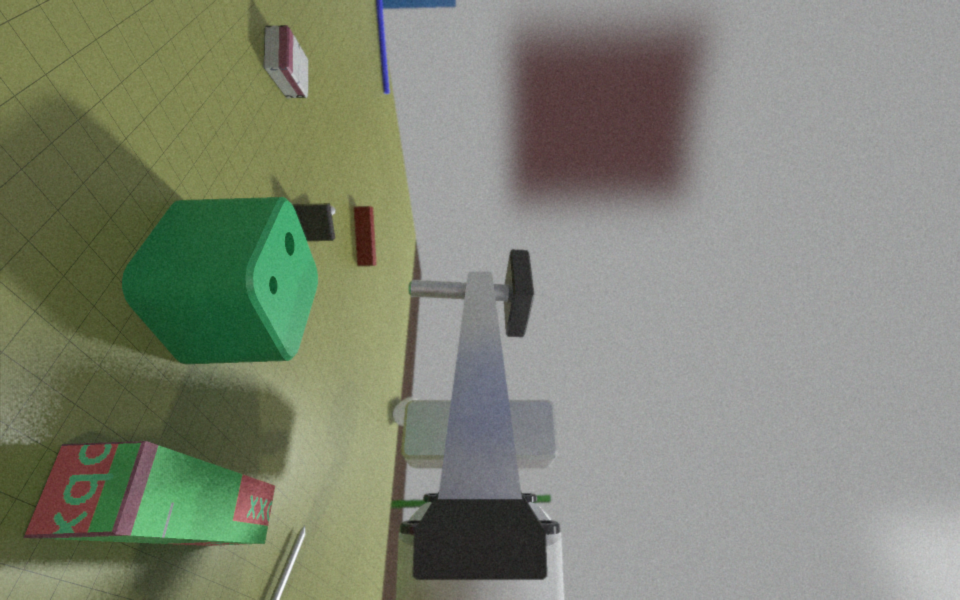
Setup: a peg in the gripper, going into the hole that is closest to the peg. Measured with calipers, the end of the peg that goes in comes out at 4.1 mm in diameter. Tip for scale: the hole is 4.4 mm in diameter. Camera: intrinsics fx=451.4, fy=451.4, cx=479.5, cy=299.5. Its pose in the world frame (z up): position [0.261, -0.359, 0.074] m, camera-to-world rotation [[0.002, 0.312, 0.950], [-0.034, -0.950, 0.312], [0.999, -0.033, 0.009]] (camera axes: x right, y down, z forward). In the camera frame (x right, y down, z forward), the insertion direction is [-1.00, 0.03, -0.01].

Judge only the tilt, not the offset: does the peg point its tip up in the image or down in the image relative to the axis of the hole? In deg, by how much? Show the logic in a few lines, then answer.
Tip at (408, 288)
20 mm back along its center line: (492, 292)
If it were straight, that would be at (492, 285)
The difference has a component of 6.8 px down in the image
At about 4.15 px/mm, that's 6.8 / 4.15 = 1.6 mm
Its rear end leans asin(1.6 / 20) = 5° that way, so its tip points up in the image
So: up, 5°
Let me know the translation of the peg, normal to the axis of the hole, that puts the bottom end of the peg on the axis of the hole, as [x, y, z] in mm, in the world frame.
[-2.6, 0.9, 0.0]
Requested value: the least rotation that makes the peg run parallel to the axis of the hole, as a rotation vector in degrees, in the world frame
[-3, -4, 0]
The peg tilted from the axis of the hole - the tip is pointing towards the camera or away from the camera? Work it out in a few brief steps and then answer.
If it were straight, the peg would be seen about 82° from end-on
It's seen about 85° from end-on
Its rear end leans 85 - 82 = 3° away from the camera, so its tip points towards the camera
So: towards
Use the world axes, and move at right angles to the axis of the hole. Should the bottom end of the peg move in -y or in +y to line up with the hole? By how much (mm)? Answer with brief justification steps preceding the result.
Move down in the image ≈ -1.7 mm, along [0.35, -0.94, 0.00]
Move away from the camera ≈ -2.2 mm, along [0.94, 0.35, 0.00]
y: -1.7 × -0.94 + -2.2 × 0.35 = 0.8 mm
So: +y, 0.8 mm
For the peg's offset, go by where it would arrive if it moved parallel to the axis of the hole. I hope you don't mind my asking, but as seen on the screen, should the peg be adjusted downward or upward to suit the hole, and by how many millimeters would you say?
Upward, 1.7 mm
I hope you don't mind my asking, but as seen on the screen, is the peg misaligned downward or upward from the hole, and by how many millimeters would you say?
Downward, 1.7 mm
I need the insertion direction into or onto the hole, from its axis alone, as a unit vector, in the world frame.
[0.00, 0.00, -1.00]
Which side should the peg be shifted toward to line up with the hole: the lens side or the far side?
the lens side
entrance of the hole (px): (273, 285)
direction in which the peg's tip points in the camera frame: [-1.00, -0.05, -0.06]
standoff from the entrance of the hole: 31.3 mm
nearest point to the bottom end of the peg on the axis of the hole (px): (407, 280)
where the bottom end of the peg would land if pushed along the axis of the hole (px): (277, 292)
